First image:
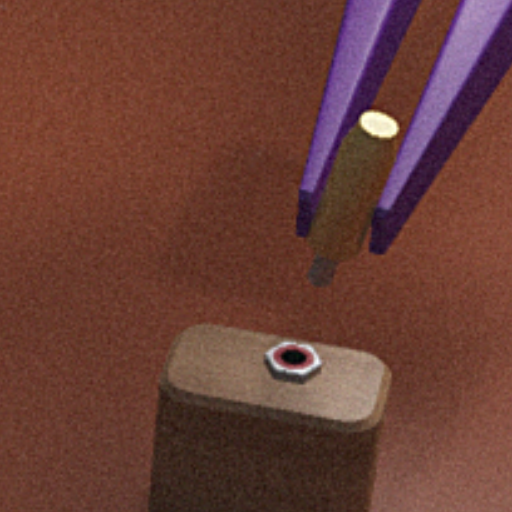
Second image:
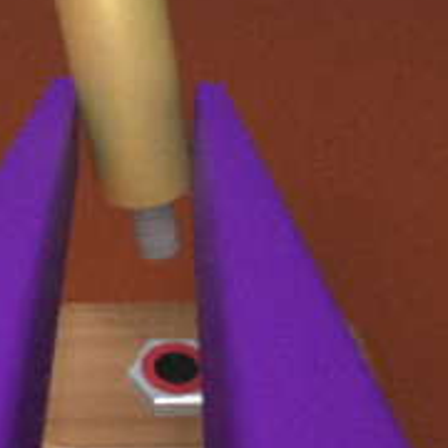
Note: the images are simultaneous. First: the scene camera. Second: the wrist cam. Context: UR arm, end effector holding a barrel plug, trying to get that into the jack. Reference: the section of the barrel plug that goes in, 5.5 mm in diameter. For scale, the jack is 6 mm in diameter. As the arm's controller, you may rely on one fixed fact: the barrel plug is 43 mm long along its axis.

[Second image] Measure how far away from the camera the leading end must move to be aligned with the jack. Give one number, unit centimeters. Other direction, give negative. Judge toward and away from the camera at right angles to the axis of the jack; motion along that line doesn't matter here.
0.12
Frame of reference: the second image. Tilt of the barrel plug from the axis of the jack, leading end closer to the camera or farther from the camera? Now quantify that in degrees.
Closer, 1°
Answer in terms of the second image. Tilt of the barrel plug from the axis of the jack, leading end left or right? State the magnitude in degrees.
Right, 12°
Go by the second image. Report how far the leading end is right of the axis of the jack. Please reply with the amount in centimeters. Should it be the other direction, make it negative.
-0.30
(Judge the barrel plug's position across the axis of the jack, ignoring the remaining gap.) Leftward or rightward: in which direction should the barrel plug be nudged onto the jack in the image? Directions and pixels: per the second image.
Rightward
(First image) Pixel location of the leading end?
(318, 281)
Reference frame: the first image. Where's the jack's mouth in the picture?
(293, 357)
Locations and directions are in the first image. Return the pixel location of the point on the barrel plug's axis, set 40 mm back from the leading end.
(374, 137)
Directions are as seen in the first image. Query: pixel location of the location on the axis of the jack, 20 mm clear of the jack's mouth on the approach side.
(303, 283)
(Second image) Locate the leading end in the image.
(160, 250)
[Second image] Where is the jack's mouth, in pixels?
(176, 367)
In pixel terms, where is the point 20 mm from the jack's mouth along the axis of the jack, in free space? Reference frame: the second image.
(184, 251)
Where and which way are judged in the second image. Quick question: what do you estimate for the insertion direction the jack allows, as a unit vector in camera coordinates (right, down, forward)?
[-0.01, 0.87, 0.49]
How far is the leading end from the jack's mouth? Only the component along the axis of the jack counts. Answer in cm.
2.07 cm
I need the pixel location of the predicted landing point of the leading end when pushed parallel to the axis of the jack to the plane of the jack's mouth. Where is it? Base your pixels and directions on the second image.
(153, 372)
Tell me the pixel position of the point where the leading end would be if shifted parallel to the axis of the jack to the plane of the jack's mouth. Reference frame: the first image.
(308, 358)
